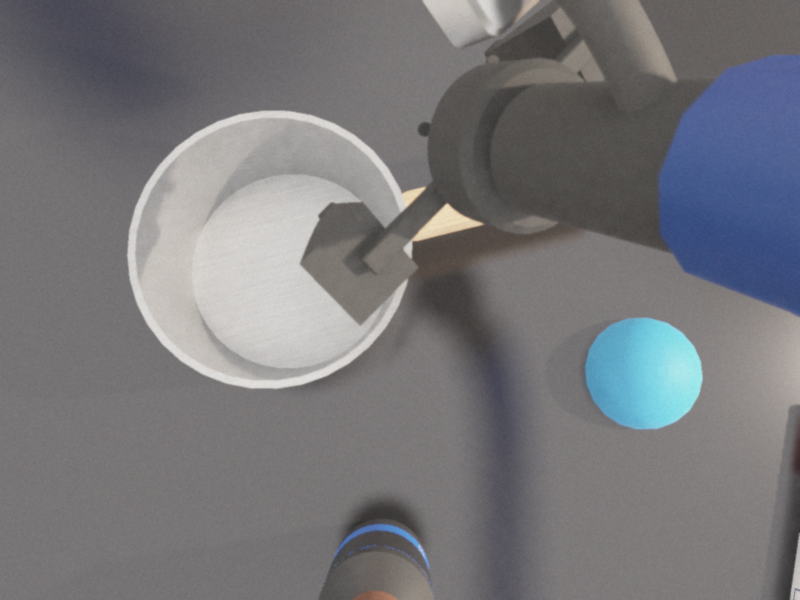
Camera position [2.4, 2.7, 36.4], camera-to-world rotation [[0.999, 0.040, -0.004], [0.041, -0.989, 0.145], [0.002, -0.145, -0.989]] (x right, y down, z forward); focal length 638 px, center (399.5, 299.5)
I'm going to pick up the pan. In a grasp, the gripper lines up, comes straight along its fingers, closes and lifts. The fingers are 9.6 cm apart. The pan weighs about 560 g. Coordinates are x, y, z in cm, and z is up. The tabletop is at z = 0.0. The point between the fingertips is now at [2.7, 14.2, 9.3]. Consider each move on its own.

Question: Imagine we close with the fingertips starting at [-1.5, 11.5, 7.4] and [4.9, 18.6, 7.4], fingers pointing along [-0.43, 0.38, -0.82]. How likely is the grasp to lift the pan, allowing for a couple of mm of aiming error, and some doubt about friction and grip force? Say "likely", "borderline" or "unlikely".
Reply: unlikely

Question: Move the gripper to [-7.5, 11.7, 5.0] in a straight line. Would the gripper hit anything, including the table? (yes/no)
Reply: yes

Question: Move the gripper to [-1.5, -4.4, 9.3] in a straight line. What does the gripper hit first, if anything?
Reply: Nothing
